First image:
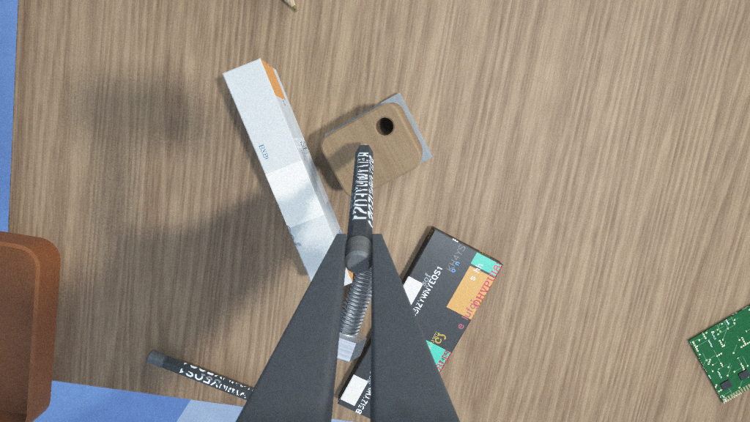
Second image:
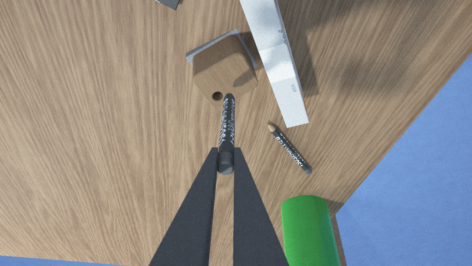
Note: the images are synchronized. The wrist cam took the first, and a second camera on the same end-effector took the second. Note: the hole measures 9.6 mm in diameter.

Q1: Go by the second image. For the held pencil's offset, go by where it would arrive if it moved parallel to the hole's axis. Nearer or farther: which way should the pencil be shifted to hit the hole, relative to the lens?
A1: Farther
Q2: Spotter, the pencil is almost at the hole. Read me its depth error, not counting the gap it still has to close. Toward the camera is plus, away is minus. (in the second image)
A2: +7.5 mm
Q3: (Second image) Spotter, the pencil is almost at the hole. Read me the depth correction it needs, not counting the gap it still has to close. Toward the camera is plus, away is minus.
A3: -7.5 mm
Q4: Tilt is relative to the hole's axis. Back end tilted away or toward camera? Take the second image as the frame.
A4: toward
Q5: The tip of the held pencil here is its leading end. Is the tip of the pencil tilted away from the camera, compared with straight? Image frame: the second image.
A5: Yes
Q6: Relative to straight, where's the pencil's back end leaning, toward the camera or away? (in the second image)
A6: It's leaning toward the camera.
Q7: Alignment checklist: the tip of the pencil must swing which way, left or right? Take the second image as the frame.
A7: left
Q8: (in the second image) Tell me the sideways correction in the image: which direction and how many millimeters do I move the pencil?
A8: Left, 10.6 mm
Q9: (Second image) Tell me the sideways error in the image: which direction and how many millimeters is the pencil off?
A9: Right, 10.6 mm
